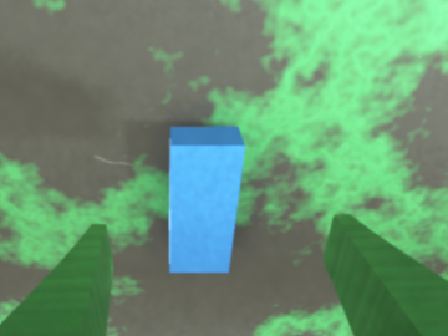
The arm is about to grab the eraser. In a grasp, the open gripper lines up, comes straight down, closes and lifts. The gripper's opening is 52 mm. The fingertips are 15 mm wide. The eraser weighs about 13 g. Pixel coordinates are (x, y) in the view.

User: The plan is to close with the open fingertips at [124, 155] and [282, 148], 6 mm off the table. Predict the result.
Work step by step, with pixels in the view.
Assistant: Way in: clear.
The fingers overlap it by 6 mm from their tips.
Width at the pads: 22 mm
Once gripped, the pads press on it head-on.
Weight: about 13 g
Center of mass: [201, 204], 23 mm horizontally from the middle of where it's gripped
The pads can hold that.
Answer: It's held firmly, and lifts cleanly.
